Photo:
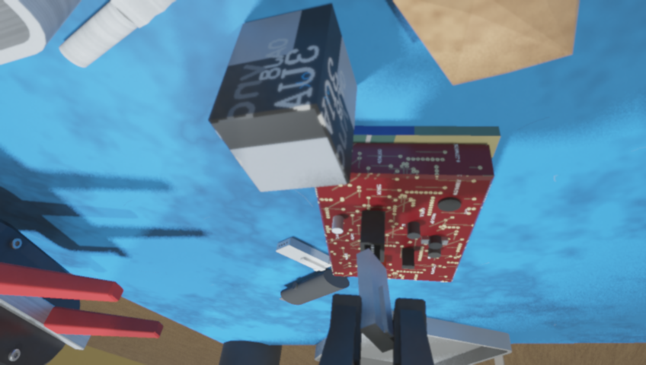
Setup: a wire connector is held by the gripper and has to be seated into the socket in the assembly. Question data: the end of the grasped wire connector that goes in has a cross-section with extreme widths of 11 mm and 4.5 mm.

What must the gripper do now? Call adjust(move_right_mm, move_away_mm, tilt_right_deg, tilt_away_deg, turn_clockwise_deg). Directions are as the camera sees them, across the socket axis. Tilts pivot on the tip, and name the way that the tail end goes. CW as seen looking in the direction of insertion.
adjust(0.2, 4.7, -5, 20, 30)
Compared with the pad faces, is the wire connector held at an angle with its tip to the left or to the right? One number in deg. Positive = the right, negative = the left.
-6
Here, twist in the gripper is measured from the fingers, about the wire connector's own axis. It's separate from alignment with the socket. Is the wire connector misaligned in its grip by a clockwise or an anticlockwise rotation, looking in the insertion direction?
Anticlockwise
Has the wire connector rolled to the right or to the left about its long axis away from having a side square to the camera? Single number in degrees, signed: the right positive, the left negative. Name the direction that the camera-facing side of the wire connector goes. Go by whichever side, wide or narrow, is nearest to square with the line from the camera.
-26
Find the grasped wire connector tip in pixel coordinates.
[371, 261]
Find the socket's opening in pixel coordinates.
[372, 252]
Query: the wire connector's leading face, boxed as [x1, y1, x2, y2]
[356, 247, 386, 273]
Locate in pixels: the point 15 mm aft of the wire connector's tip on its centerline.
[375, 298]
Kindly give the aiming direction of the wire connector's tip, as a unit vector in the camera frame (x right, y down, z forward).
[0.03, -0.57, 0.82]
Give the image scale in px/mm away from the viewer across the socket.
1.3
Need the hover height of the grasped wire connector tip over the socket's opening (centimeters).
0.5
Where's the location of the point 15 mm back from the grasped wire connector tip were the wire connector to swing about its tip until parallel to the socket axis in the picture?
[369, 307]
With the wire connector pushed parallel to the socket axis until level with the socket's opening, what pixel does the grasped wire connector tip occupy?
[372, 246]
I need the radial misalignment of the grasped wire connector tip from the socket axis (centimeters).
0.5
